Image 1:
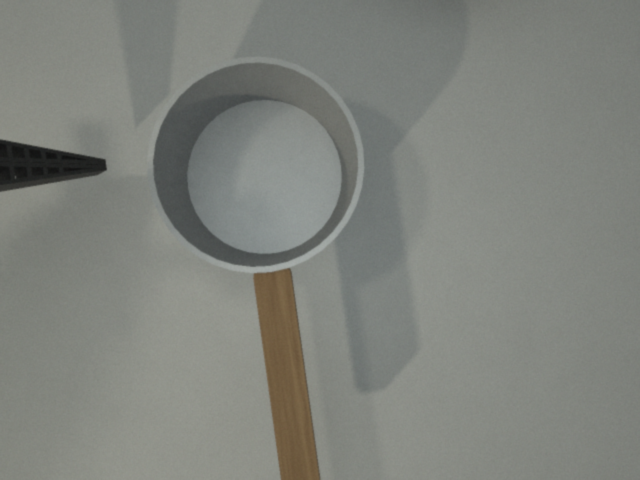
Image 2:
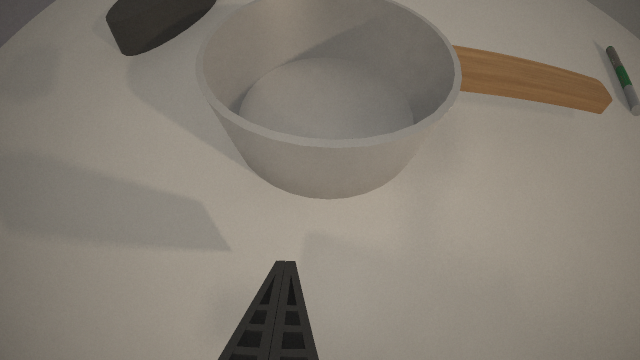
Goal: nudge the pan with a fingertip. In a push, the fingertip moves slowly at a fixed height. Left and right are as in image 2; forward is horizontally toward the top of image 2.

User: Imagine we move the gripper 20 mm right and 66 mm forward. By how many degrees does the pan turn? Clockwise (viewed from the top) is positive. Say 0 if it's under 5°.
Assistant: 0

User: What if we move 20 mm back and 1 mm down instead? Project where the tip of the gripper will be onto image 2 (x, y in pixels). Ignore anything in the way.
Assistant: [285, 333]

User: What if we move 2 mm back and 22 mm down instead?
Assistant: [291, 292]

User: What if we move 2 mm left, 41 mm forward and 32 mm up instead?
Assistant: [279, 131]

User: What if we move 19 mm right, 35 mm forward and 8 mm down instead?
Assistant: [335, 203]
